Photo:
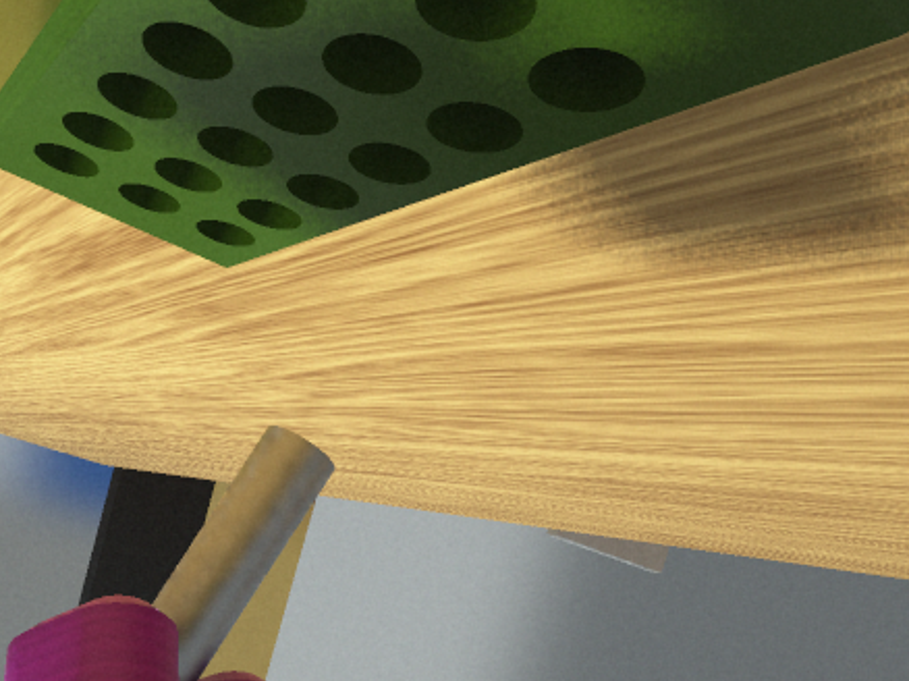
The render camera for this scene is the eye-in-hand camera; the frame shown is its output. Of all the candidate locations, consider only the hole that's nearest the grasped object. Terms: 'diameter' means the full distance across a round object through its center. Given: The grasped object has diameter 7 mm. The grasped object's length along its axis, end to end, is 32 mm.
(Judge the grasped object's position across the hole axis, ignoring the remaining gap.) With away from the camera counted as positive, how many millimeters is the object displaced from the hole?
1.0 mm
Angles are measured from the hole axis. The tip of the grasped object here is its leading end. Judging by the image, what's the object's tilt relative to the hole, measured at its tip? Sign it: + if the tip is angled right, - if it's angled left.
18°
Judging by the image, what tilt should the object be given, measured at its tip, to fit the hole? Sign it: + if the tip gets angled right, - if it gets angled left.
-18°
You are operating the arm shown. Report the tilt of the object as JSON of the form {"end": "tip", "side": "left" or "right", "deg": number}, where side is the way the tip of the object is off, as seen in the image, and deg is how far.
{"end": "tip", "side": "right", "deg": 18}
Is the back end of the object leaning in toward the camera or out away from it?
toward
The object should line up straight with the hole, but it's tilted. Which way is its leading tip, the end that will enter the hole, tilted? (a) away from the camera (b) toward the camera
a
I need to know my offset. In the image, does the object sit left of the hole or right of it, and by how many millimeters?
Right of it, 2.9 mm
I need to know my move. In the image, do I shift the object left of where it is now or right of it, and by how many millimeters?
Left of it, 2.9 mm
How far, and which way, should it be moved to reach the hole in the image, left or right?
2.9 mm left
